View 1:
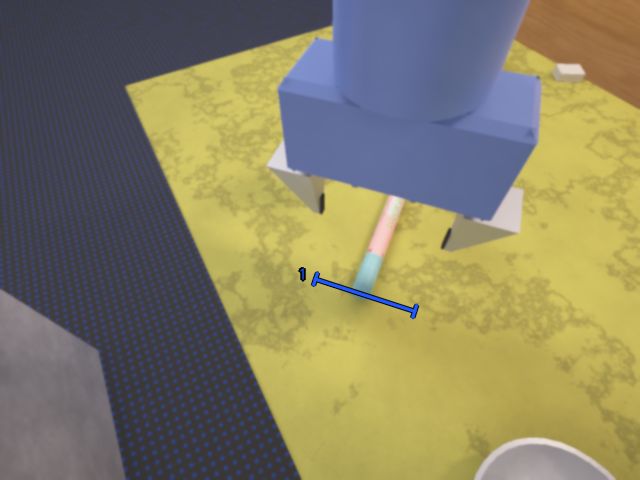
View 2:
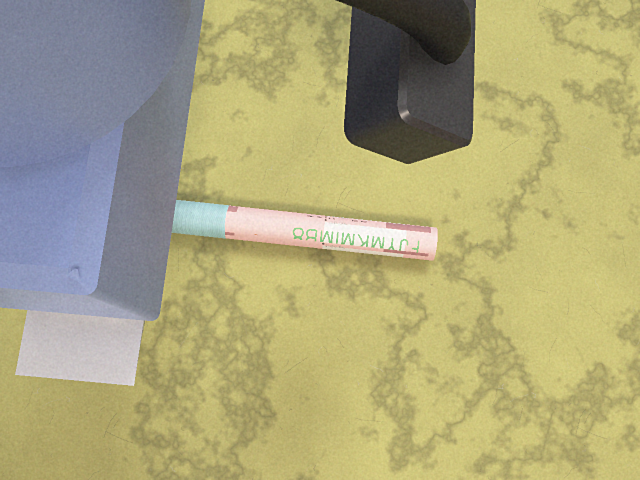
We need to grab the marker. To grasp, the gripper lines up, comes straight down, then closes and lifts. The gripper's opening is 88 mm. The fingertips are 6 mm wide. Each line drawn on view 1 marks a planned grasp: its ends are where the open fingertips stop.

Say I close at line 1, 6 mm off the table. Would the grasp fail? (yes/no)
no
